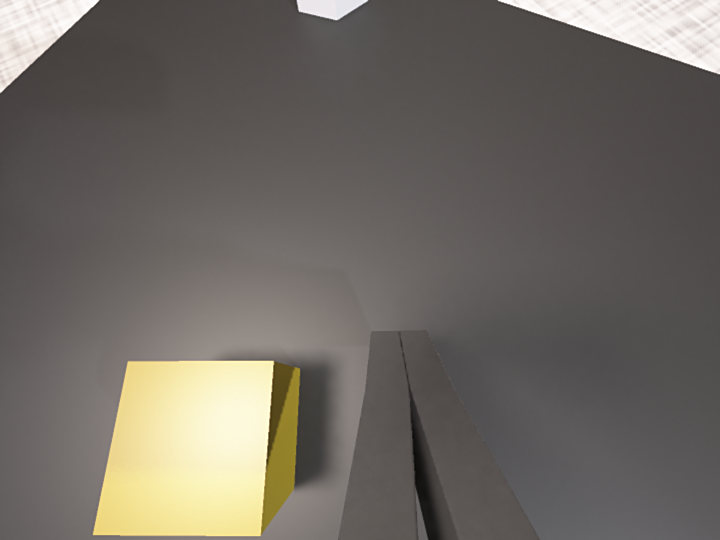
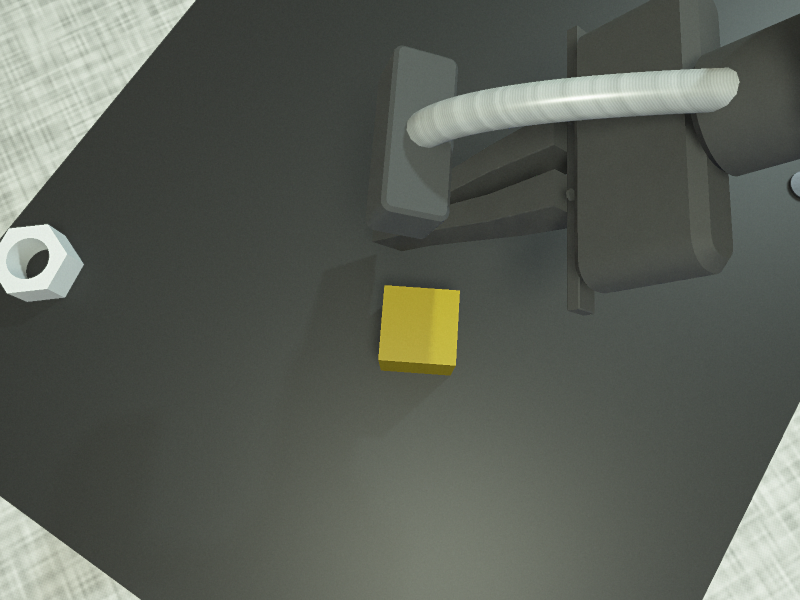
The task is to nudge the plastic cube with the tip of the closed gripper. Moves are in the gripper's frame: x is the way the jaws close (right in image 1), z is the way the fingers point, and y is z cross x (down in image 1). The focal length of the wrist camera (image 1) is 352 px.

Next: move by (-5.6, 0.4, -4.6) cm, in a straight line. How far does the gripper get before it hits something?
About 3.4 cm
